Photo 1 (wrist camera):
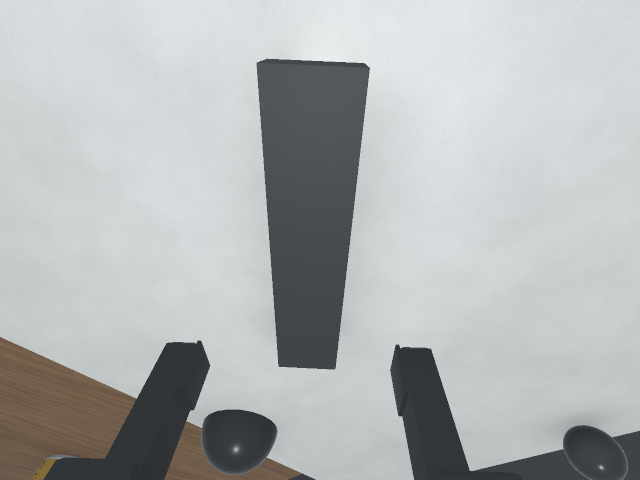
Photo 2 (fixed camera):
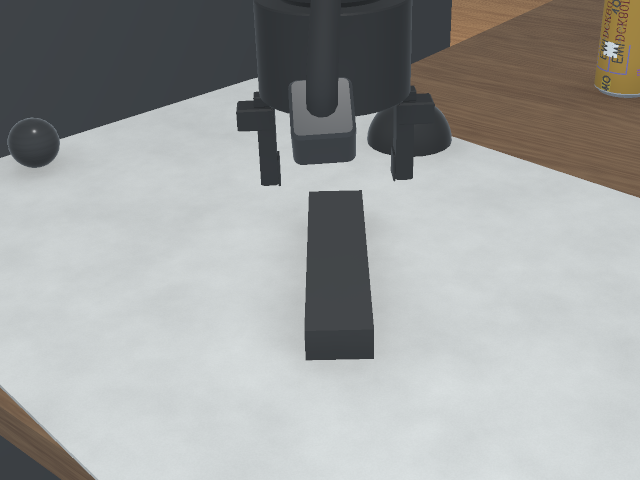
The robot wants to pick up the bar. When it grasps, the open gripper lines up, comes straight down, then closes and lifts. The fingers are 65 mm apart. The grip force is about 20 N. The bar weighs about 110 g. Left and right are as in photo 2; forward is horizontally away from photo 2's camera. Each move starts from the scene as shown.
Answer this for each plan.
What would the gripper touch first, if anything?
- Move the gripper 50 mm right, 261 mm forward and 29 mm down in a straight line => Nothing
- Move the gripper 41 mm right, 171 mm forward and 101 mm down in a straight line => The bar
